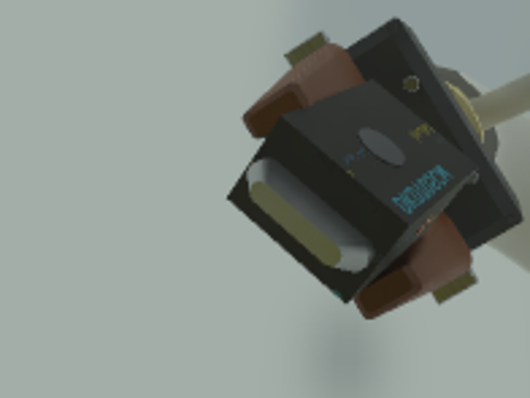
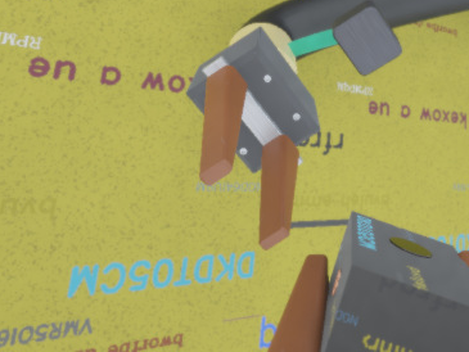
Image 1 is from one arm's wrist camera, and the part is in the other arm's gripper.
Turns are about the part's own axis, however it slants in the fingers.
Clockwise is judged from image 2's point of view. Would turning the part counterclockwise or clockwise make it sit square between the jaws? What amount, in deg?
counterclockwise, 20°
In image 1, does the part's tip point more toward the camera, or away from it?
toward
